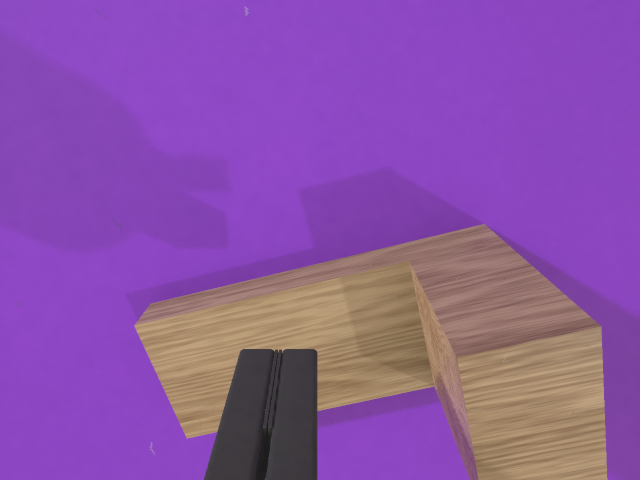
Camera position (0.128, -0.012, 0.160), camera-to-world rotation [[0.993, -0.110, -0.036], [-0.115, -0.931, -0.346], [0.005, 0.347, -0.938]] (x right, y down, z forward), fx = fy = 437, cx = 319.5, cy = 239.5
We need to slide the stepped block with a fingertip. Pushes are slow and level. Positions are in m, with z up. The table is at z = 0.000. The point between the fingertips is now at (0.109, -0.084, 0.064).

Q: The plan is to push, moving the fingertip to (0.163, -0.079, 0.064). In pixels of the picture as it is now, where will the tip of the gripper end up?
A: (482, 334)

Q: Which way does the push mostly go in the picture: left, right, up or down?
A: right

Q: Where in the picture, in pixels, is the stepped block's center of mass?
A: (393, 346)

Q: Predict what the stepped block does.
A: It slides, and turns clockwise by about 15° (seen from above).
